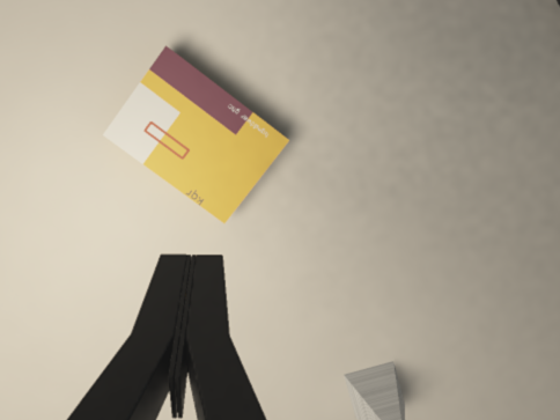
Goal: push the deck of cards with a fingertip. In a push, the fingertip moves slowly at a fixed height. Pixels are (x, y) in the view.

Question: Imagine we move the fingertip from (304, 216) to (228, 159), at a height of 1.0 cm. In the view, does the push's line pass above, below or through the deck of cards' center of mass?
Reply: Through it

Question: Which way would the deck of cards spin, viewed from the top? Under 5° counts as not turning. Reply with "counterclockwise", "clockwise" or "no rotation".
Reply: no rotation
